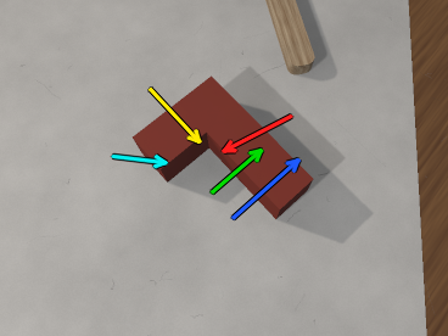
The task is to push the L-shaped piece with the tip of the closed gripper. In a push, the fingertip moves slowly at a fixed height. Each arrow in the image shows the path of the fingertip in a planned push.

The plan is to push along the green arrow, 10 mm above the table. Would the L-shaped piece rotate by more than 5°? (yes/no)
yes
